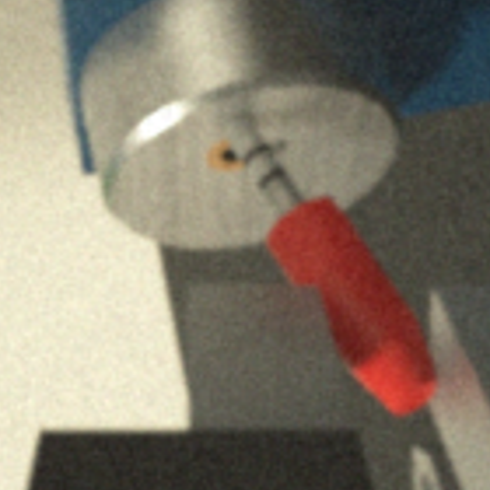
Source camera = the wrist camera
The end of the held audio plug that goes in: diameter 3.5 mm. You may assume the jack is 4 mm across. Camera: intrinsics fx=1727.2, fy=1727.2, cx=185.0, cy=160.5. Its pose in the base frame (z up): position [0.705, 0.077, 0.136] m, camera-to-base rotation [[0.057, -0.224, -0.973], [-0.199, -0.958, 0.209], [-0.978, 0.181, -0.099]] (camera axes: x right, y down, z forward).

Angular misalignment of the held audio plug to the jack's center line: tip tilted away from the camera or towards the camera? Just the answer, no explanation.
towards
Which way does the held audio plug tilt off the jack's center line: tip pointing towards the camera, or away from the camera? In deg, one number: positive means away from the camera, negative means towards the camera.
-4.1
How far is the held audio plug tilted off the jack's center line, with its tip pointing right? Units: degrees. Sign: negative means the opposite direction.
-16.5
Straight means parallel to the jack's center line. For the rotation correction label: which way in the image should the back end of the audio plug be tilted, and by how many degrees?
Left, 16.5°
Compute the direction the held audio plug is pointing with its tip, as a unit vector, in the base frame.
[-0.29, 0.91, 0.29]
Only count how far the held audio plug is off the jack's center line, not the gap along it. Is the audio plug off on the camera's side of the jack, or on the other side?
the camera's side
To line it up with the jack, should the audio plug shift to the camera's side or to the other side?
the other side
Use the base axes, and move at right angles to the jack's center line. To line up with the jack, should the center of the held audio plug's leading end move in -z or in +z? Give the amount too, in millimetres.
0.2 mm -z
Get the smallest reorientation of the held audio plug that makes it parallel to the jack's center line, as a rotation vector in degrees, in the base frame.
[-16, -6, 1]
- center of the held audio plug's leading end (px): (236, 126)
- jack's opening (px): (237, 153)
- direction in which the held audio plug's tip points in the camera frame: [-0.48, -0.75, 0.45]
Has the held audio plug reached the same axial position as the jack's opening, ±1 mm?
yes
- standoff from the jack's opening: 0.5 mm
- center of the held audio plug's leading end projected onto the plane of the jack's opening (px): (235, 122)
